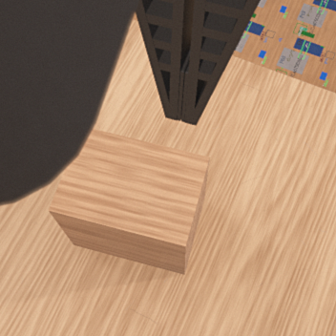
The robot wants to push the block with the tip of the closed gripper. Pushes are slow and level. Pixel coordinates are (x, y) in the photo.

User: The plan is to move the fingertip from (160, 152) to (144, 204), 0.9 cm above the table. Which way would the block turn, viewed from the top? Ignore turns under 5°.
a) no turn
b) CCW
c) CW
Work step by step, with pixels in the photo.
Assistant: In the photo, it goes mostly down.
The center of mass is at (136, 204). Projected to the push's height, it's at (139, 217).
The push's line passes through the center of mass.
Pushing down, through the center of mass, slides it with almost no turn.
Answer: a
